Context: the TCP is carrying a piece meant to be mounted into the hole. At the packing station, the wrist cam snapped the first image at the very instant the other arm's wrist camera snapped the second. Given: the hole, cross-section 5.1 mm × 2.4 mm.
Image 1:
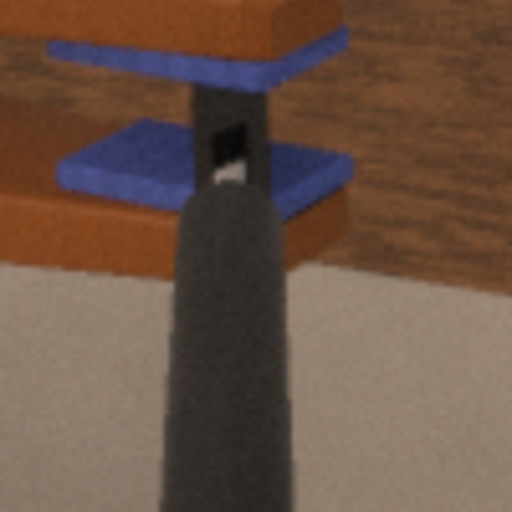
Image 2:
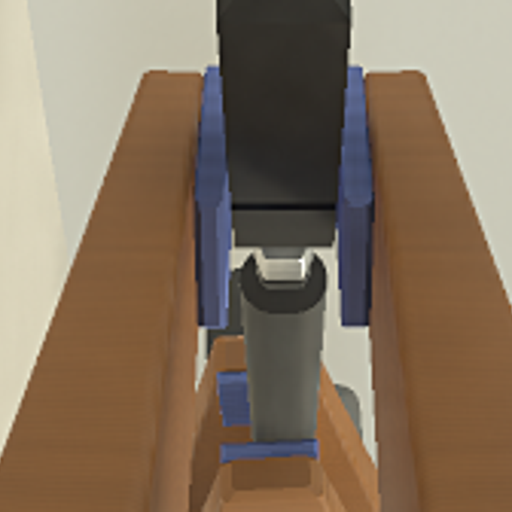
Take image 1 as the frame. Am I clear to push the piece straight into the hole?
Yes. It's lined up and straight, so guide it straight in.
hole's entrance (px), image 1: [231, 159]
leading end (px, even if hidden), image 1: [230, 194]
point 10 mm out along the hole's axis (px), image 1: [230, 213]
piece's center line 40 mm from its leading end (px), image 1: [228, 471]
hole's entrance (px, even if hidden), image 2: [283, 220]
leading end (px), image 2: [283, 248]
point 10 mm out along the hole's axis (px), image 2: [283, 263]
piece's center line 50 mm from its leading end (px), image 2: [283, 401]
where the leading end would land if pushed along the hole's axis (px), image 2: [283, 220]
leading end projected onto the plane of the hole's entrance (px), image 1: [231, 160]
